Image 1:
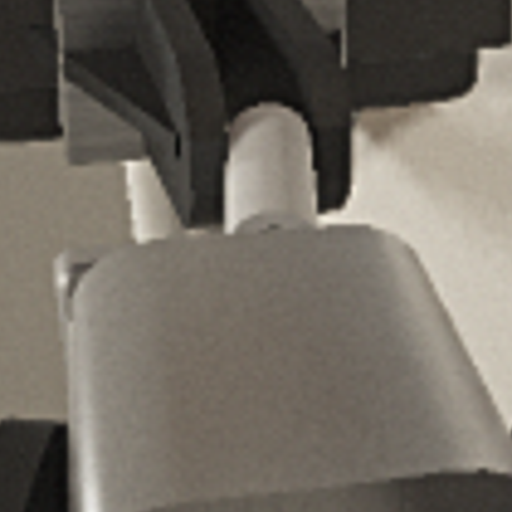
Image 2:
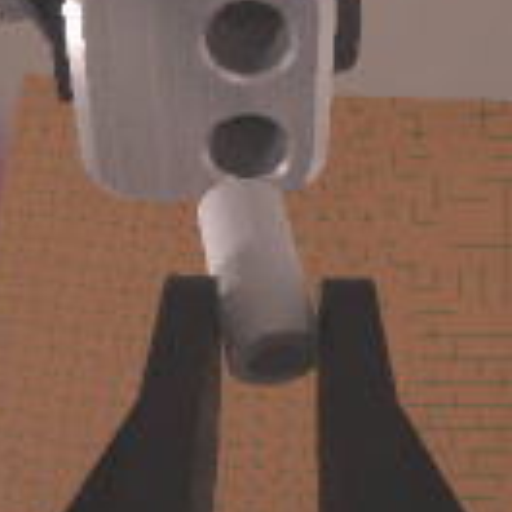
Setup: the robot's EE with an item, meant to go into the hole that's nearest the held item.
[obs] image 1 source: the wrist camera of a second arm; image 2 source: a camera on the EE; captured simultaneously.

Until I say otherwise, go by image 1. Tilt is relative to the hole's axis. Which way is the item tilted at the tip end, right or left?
Left
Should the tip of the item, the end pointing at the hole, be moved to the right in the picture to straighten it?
Yes
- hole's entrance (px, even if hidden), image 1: (311, 308)
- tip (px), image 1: (273, 249)
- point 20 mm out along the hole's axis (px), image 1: (278, 210)
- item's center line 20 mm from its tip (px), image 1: (268, 149)
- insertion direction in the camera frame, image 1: [0.16, 0.28, -0.95]
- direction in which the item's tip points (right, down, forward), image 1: [0.04, 0.39, -0.92]
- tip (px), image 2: (240, 208)
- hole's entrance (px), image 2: (248, 151)
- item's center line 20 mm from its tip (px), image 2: (272, 341)
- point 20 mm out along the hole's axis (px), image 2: (258, 253)
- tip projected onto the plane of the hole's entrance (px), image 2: (235, 148)
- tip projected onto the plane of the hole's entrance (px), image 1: (293, 315)
